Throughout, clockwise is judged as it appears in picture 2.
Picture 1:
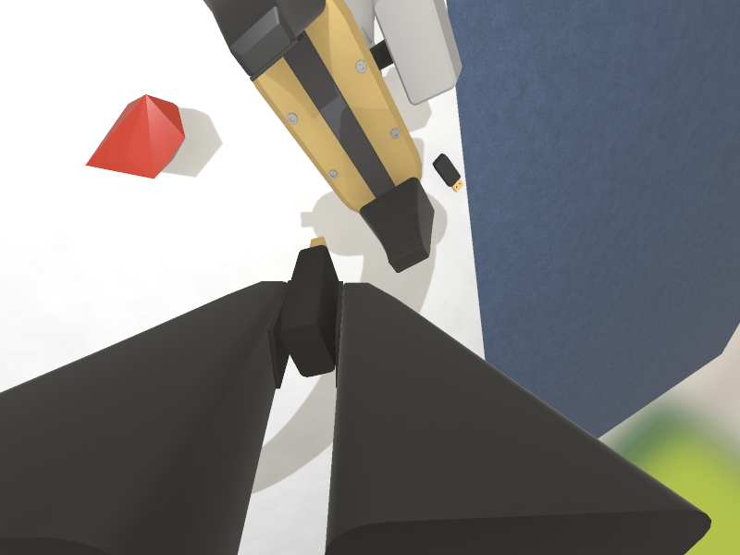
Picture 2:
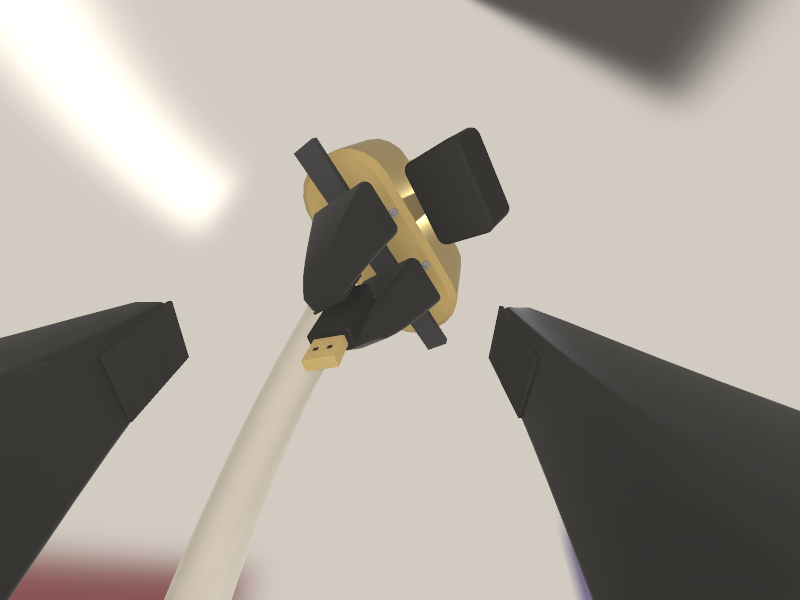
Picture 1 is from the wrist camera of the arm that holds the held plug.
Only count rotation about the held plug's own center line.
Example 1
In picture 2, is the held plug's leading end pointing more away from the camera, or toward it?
toward
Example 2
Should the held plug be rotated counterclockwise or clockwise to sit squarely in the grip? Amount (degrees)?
16° counterclockwise
